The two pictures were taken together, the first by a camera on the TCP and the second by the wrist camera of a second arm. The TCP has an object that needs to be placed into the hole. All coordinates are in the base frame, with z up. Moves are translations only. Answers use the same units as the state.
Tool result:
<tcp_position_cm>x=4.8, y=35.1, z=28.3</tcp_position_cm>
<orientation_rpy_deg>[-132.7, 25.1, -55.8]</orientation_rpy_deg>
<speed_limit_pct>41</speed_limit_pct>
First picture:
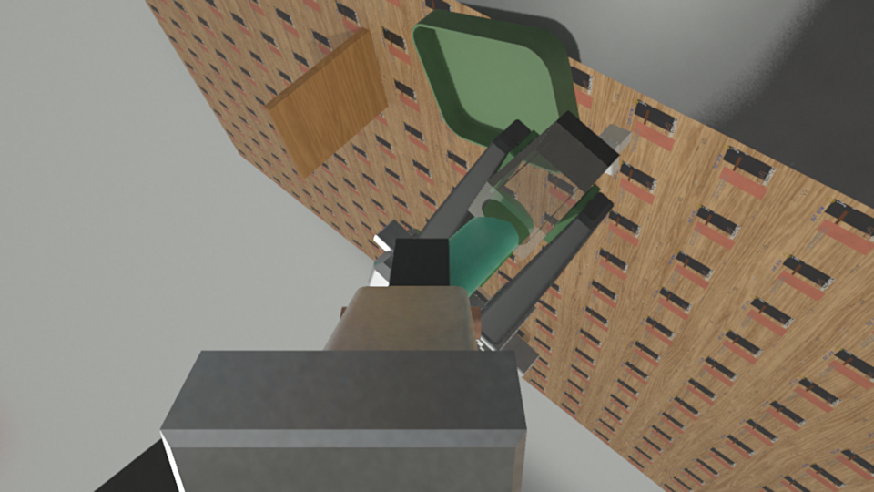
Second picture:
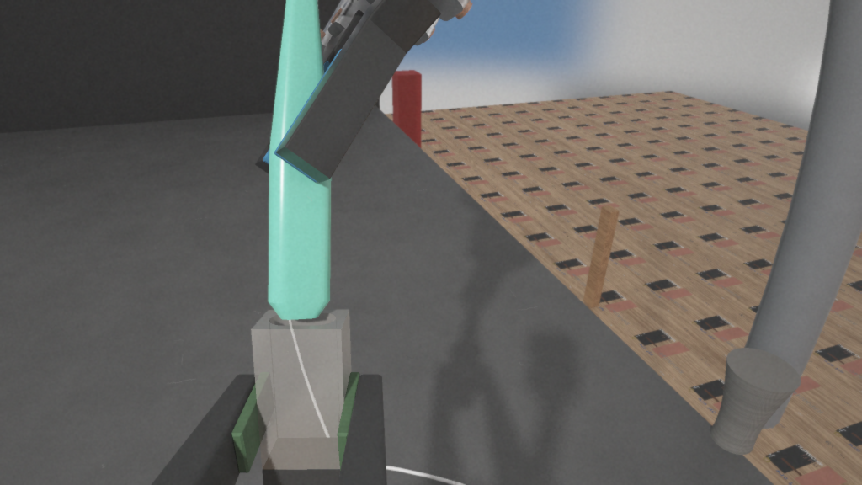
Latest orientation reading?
[-132.7, 25.1, -55.8]
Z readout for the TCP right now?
28.3
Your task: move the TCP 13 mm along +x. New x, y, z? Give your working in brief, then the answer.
Now at x=4.8, y=35.1, z=28.3
Move by x=1.3, y=0.0, z=0.0
x: 4.8 + 1.3 = 6.1
y: 35.1 + 0.0 = 35.1
z: 28.3 + 0.0 = 28.3
Answer: x=6.1, y=35.1, z=28.3
